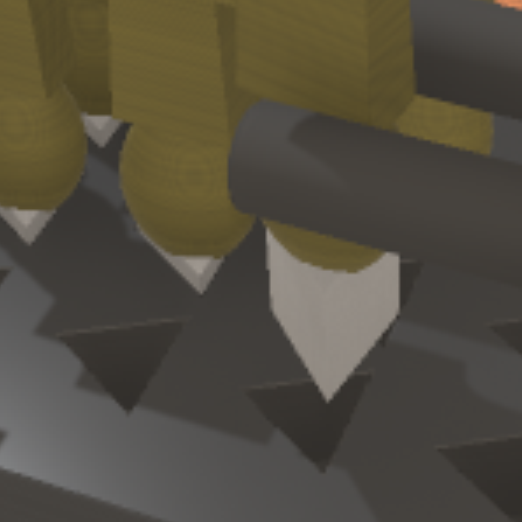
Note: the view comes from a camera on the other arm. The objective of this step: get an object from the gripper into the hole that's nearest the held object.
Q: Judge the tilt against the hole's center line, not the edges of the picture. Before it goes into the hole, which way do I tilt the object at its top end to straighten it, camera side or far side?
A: Far side
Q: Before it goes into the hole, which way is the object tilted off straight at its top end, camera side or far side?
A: Camera side
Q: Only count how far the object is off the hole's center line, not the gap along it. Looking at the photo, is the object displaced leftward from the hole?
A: No
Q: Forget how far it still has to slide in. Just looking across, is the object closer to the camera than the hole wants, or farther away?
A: closer
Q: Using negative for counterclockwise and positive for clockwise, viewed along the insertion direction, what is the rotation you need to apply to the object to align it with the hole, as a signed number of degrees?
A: -12.5°
